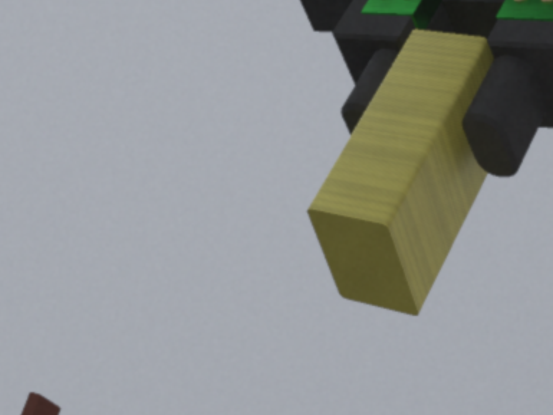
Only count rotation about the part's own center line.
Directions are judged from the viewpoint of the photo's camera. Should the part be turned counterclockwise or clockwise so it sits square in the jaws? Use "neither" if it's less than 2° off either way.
counterclockwise
